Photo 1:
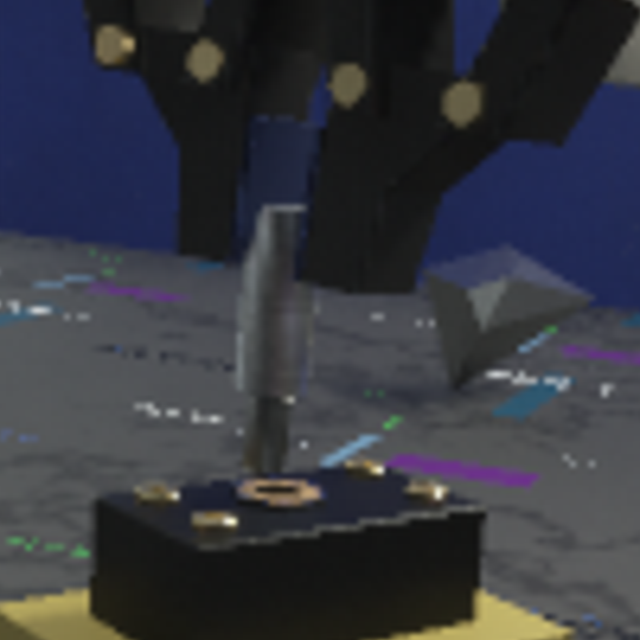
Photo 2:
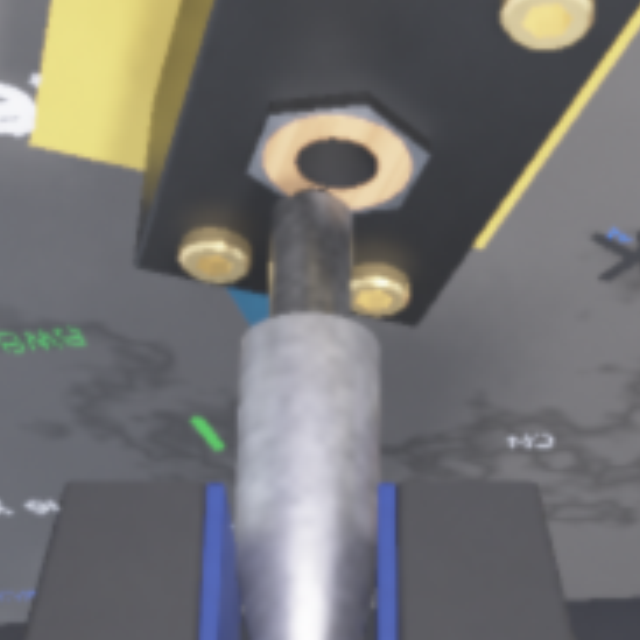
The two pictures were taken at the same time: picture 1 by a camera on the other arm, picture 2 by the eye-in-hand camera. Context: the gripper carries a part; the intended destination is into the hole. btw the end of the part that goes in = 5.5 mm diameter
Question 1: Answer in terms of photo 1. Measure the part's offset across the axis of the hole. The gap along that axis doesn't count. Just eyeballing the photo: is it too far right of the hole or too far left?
It's too far left.
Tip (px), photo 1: (262, 473)
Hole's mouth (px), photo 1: (279, 490)
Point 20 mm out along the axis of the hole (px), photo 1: (289, 332)
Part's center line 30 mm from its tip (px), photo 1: (285, 234)
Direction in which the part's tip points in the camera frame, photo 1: [-0.11, 0.96, 0.28]
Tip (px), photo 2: (312, 204)
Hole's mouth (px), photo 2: (337, 164)
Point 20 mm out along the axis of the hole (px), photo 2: (319, 431)
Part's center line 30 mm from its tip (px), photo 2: (306, 624)
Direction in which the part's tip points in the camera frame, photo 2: [0.00, -0.95, 0.32]
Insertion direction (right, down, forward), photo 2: [0.05, -0.94, 0.33]
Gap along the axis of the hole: 2 mm
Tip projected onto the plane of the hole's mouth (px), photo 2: (314, 177)
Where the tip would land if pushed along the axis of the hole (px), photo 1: (261, 490)

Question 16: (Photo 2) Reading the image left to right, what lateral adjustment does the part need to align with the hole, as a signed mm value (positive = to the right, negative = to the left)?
+2 mm

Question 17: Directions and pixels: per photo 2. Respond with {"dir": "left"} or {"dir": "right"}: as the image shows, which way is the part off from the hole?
{"dir": "left"}
